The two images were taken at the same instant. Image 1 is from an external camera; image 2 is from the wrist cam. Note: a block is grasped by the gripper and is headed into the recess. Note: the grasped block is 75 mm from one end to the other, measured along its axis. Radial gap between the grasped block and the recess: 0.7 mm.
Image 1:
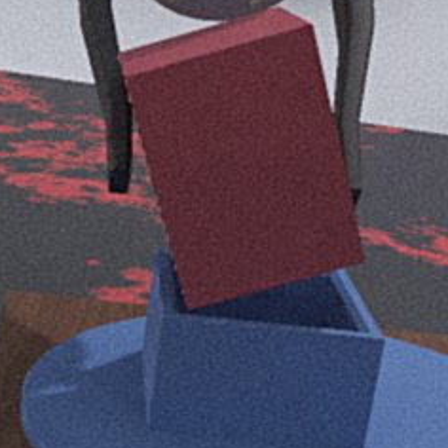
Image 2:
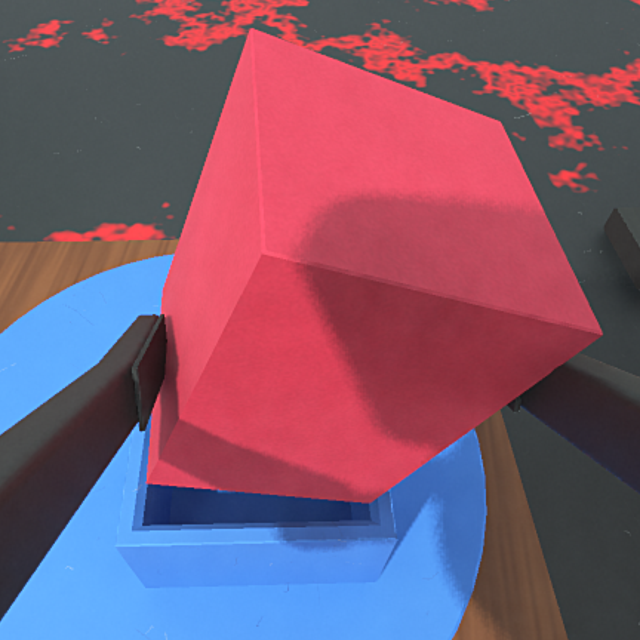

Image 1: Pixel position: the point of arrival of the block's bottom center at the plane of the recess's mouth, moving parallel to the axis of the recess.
(257, 291)
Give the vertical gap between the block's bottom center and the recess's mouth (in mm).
11.0
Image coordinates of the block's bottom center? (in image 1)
(262, 260)
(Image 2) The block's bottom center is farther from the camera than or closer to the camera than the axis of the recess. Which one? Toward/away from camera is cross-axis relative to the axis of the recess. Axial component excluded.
farther
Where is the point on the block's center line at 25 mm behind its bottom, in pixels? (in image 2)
(297, 339)
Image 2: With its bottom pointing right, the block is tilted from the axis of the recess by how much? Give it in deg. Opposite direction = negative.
-21.5
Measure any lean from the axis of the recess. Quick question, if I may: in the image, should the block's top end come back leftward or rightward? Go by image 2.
It should come back 21.5° leftward.
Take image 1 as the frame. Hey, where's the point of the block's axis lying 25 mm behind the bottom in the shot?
(244, 189)
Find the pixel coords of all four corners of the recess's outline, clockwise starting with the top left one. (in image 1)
(171, 255), (331, 271), (363, 330), (179, 311)
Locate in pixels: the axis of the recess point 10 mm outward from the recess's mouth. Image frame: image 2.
(255, 400)
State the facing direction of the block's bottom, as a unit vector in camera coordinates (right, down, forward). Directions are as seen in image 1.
[0.28, 0.92, 0.29]
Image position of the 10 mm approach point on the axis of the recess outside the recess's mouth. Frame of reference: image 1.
(265, 262)
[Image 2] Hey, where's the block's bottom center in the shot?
(260, 392)
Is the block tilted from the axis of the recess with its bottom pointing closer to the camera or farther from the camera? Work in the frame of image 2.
farther
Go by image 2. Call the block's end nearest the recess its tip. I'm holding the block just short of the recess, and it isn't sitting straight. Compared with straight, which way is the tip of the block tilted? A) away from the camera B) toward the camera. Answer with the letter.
A
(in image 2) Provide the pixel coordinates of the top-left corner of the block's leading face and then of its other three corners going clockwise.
(162, 291), (342, 327), (369, 503), (145, 484)
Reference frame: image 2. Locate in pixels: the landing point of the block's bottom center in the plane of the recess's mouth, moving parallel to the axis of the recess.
(261, 413)
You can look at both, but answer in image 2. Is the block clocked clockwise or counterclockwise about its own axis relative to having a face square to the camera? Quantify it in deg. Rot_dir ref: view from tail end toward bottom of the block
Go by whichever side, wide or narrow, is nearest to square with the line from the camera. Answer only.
31.2 degrees counterclockwise
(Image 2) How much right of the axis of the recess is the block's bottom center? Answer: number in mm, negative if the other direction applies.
1.5
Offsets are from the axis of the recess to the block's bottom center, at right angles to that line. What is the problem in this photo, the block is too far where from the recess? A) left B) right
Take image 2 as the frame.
B
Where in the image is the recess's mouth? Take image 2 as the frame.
(256, 418)
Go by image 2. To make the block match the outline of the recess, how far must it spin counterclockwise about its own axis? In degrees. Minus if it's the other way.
-2.2
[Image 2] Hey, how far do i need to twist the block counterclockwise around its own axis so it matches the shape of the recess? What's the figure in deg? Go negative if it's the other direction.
-2.2
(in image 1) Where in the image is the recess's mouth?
(260, 290)
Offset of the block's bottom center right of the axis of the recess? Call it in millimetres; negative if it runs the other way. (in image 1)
-1.1
